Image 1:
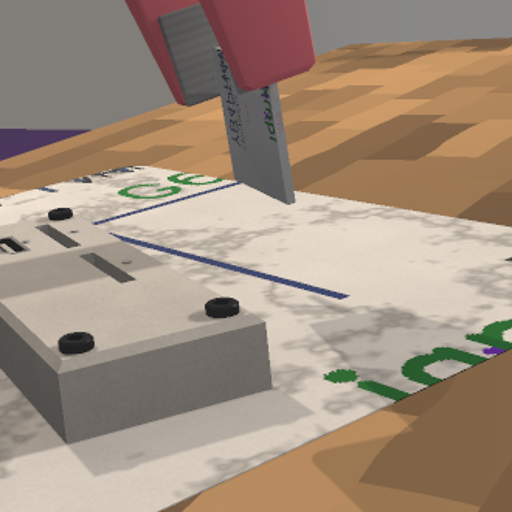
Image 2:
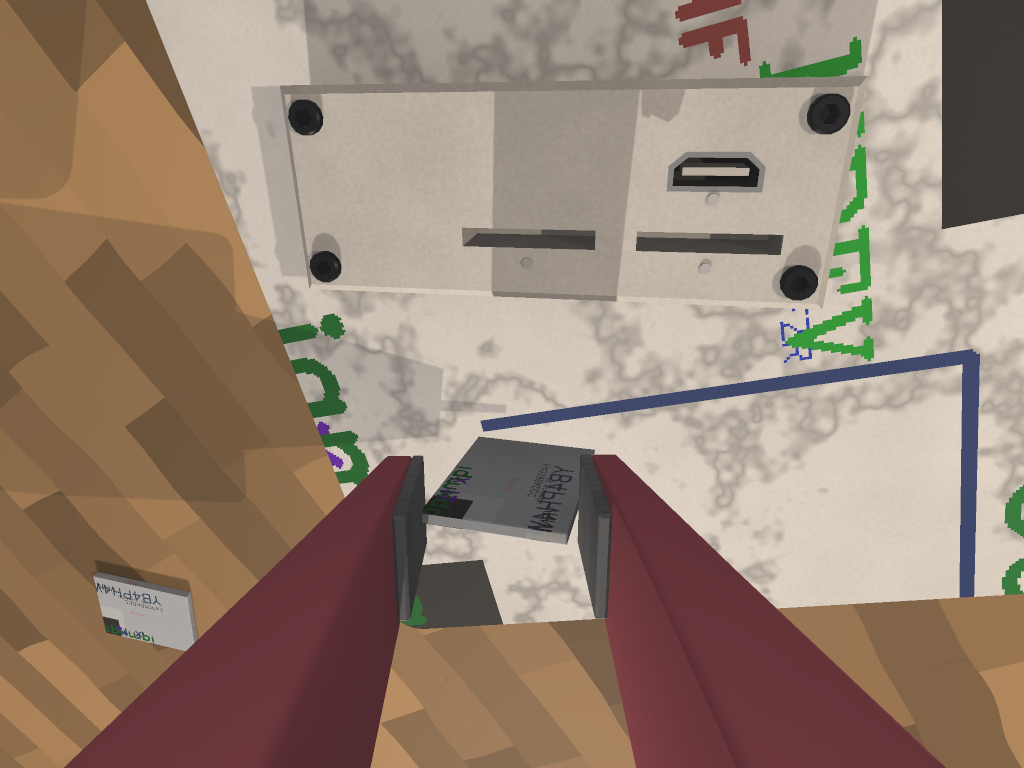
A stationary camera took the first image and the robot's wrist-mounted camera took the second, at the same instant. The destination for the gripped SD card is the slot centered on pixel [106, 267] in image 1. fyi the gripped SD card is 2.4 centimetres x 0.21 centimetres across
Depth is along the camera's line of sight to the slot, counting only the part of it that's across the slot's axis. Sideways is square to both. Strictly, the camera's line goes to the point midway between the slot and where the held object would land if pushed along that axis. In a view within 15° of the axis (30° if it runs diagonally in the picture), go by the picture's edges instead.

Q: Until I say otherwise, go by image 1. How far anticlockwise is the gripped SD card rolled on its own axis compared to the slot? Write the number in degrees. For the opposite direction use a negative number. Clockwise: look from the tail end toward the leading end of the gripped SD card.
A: 0
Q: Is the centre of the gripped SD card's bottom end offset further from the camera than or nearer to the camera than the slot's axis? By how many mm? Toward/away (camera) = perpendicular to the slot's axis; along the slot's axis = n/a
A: 18.7 mm further
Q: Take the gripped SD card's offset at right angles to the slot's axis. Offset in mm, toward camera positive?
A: -18.7 mm
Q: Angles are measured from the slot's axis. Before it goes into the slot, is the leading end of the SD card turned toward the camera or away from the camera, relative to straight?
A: away
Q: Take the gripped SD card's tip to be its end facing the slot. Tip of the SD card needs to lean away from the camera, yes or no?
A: No
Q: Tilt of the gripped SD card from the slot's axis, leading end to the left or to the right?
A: right
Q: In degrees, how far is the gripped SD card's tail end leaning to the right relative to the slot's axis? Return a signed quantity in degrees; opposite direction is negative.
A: -4
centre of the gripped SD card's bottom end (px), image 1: (263, 190)
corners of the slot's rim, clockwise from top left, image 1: (78, 255), (93, 252), (137, 279), (120, 283)
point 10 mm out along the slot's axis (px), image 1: (100, 221)
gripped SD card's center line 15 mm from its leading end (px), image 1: (253, 127)
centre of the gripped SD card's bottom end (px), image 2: (535, 447)
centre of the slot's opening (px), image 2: (527, 238)
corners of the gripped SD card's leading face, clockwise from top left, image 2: (479, 436), (595, 449), (594, 458), (479, 445)
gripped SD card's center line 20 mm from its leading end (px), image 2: (510, 493)
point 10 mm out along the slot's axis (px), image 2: (518, 250)
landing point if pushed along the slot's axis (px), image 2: (541, 427)
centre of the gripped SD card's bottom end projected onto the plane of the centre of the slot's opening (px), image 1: (267, 227)
